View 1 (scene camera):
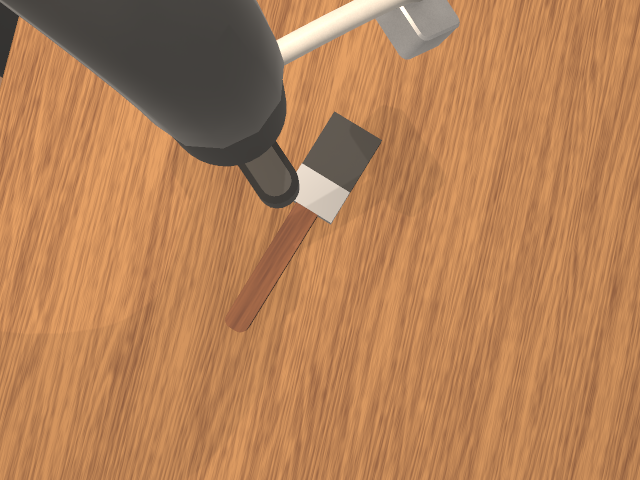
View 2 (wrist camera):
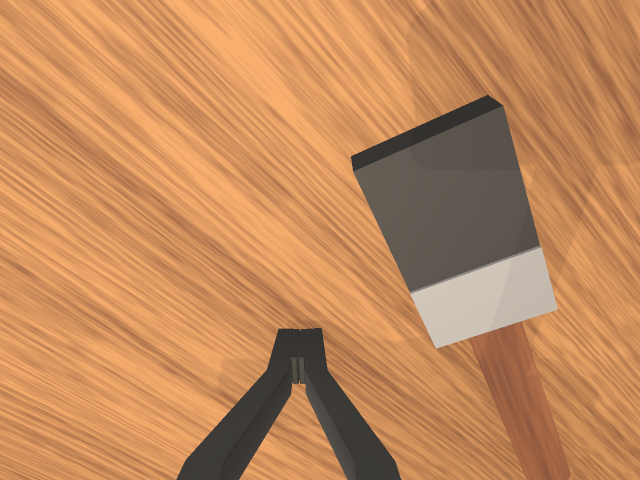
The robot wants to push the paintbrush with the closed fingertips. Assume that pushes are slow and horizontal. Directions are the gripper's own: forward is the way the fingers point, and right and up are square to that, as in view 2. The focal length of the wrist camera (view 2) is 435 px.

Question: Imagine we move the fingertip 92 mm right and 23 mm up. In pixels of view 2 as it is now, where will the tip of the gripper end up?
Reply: (577, 288)

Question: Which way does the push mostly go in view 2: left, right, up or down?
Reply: right

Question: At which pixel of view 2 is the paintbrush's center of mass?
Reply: (488, 316)

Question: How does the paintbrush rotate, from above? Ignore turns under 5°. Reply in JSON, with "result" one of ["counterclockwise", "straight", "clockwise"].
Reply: {"result": "clockwise"}
